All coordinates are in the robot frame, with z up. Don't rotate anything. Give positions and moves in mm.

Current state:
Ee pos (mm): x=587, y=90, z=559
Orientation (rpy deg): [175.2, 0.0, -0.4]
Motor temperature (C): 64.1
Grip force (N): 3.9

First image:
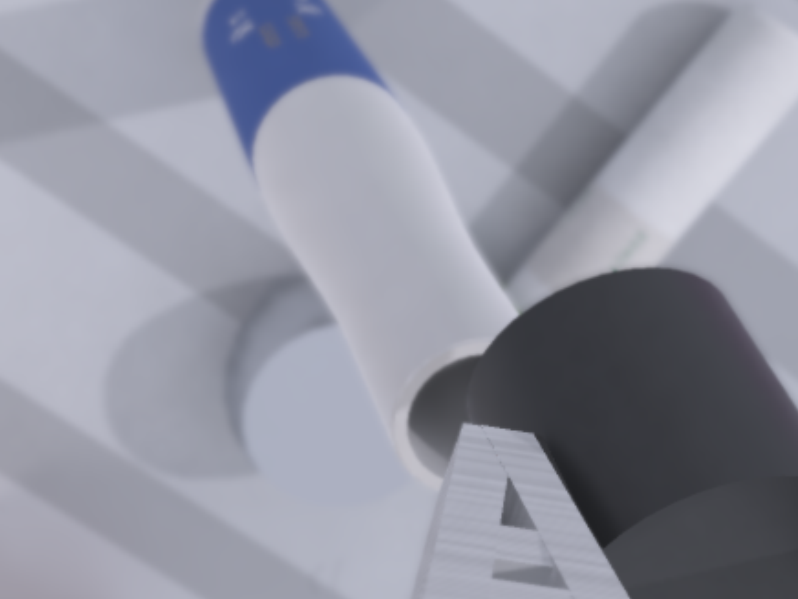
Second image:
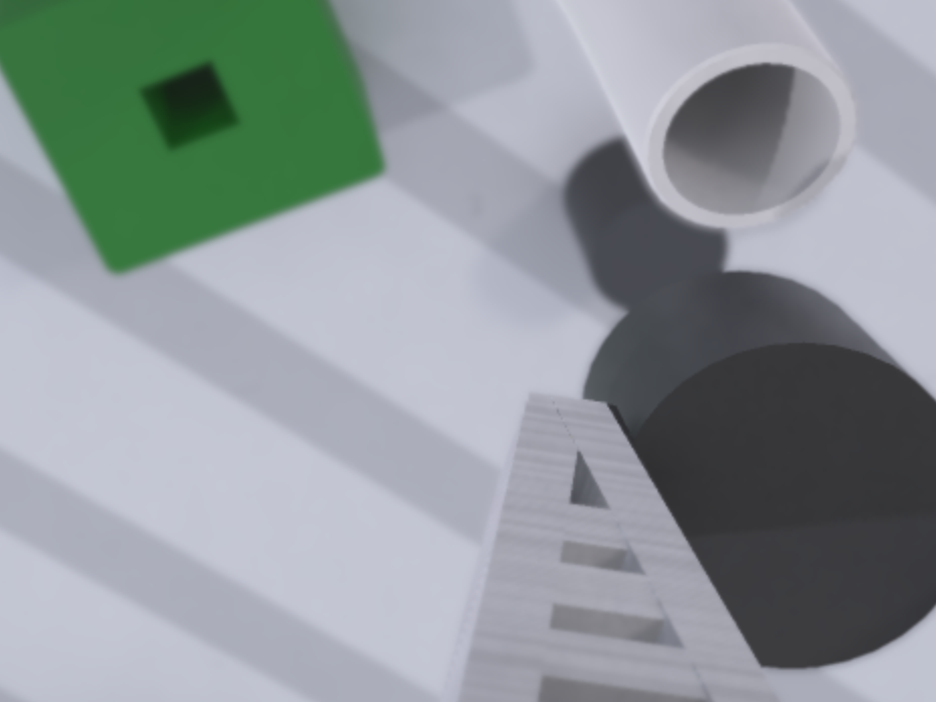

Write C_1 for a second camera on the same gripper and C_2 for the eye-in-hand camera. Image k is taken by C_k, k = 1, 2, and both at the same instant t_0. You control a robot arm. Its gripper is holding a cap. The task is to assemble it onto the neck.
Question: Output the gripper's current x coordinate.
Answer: 587 mm
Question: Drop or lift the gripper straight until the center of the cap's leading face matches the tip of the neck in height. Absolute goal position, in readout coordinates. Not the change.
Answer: x=587, y=90, z=545
